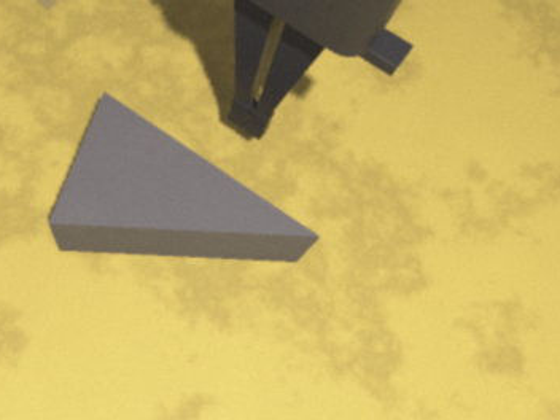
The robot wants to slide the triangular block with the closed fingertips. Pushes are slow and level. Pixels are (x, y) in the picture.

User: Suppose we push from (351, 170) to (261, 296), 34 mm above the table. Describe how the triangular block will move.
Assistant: It slides, and turns clockwise by about 30° (seen from above).
